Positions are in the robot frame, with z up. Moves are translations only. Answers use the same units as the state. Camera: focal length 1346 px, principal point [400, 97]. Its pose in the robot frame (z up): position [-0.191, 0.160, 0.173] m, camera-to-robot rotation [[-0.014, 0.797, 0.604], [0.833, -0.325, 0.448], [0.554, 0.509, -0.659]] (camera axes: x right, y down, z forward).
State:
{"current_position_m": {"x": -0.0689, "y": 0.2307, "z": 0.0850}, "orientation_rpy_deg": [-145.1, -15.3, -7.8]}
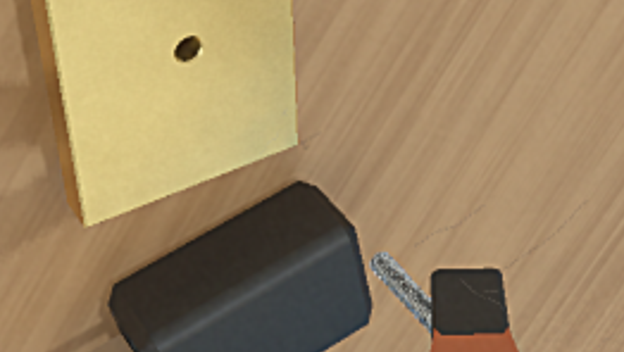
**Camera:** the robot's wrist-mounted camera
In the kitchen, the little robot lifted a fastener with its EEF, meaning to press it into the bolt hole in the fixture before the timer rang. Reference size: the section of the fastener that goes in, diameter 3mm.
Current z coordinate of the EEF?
0.0850 m
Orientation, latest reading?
[-145.1, -15.3, -7.8]
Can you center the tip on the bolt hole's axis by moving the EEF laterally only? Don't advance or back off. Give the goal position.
{"x": -0.0688, "y": 0.2313, "z": 0.0850}
